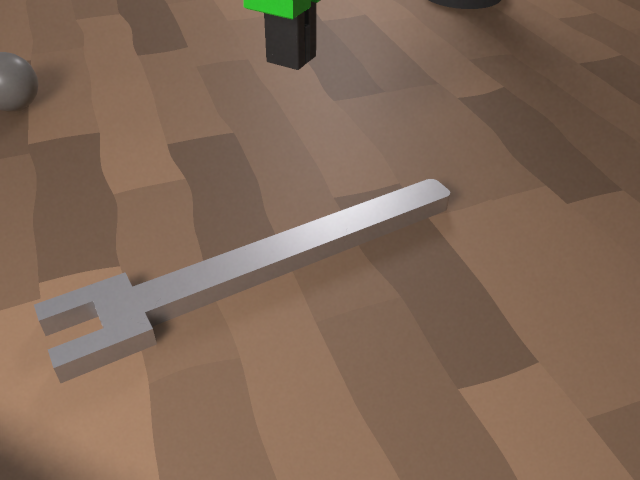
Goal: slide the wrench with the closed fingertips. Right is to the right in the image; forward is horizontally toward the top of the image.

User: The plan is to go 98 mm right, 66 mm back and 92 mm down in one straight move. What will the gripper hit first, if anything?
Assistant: Nothing
